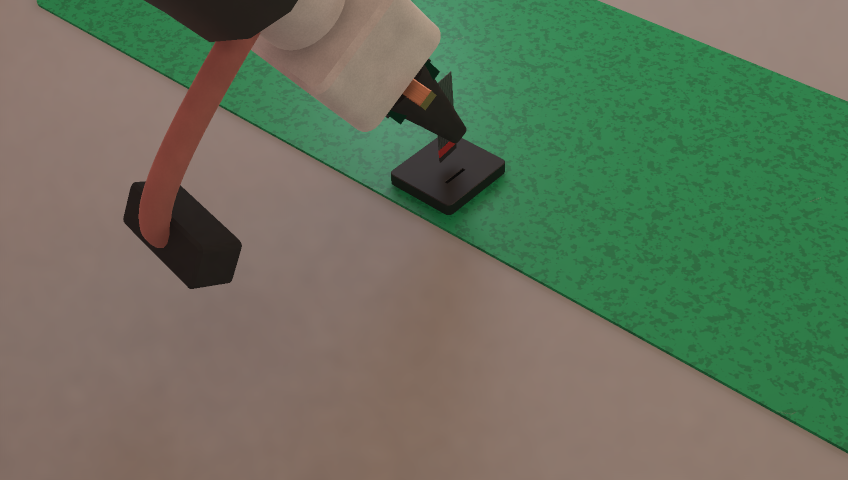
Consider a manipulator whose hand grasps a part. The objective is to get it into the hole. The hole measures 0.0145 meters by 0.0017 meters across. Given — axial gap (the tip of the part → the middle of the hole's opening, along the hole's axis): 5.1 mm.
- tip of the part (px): (448, 155)
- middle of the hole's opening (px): (454, 175)
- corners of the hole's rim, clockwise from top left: (444, 181), (462, 168), (464, 169), (447, 183)
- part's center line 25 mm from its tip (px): (445, 123)
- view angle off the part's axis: 41°
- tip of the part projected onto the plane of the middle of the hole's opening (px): (448, 162)
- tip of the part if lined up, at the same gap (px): (454, 168)
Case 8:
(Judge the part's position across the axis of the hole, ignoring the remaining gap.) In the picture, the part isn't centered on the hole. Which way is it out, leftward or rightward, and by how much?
Leftward, 3.6 mm
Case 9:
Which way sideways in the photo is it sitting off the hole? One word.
left
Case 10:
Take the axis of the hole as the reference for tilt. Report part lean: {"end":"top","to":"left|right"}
{"end":"top","to":"left"}
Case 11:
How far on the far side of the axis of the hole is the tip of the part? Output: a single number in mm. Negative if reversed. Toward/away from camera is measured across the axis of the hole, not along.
+11.1
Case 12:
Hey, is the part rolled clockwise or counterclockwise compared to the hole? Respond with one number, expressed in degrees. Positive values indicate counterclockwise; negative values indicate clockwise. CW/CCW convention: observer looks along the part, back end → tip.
0
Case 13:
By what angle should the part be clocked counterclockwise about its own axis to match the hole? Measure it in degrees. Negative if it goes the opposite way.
0
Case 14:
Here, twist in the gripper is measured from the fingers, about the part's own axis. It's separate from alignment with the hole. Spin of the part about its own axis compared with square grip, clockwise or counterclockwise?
counterclockwise
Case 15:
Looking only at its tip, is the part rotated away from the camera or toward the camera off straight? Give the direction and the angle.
Away from the camera, 10°
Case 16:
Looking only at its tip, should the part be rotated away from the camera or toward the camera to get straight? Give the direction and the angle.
Toward the camera, 10°
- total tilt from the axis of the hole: 11°
